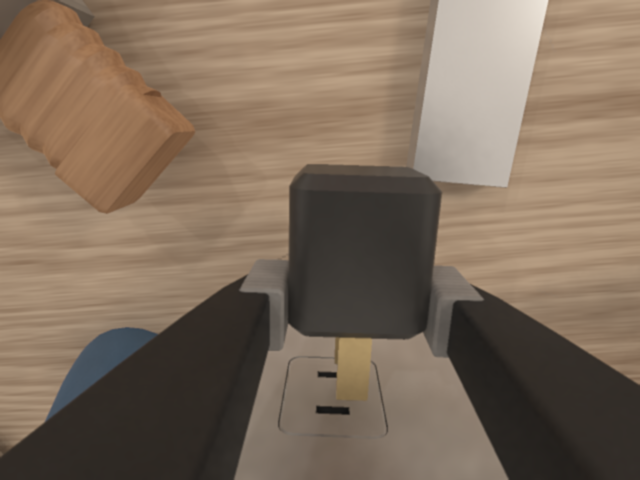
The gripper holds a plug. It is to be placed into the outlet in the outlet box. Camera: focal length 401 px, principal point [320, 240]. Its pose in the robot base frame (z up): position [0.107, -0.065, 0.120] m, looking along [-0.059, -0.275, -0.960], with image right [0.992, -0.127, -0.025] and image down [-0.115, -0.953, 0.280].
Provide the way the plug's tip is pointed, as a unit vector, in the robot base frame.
[-0.16, -0.99, 0.01]
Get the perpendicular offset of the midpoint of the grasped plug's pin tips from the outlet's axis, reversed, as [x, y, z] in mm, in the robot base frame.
[-3.4, 0.5, -3.6]
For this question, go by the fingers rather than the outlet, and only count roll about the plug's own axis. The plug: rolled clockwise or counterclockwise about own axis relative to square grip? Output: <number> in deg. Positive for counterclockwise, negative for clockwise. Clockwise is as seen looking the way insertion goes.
+1
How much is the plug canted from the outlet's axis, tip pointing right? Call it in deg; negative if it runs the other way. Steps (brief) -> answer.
Tip at [349, 380]
30 mm back along its center line: [357, 248]
If it were straight, that would be at [357, 249]
The difference has a component of 0.1 px right
At about 5.08 px/mm, that's 0.1 / 5.08 = 0.0 mm
Its rear end leans asin(0.0 / 30) = 0° that way
So: 0
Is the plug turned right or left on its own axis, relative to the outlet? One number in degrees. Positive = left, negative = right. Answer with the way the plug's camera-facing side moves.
-1
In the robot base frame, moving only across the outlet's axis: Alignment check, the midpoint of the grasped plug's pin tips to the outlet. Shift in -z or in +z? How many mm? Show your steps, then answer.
Move right ≈ -3.7 mm, along [0.99, -0.16, 0.06]
Move away from the camera ≈ 3.4 mm, along [0.06, -0.01, -1.00]
z: -3.7 × 0.06 + 3.4 × -1.0 = -3.6 mm
So: 3.6 mm -z
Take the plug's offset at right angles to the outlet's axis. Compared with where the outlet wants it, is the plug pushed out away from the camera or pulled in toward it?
Pulled in
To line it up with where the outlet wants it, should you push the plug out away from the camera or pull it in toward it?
Push out
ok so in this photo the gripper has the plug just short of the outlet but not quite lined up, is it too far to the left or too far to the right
too far to the right
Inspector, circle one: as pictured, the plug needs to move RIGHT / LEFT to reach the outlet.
Left
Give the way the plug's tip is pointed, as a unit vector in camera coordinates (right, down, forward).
[-0.03, 0.96, 0.27]
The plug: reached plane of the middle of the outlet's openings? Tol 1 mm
No
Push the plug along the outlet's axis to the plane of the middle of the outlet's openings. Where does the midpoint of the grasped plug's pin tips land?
[348, 402]
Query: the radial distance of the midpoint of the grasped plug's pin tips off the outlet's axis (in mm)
5.0
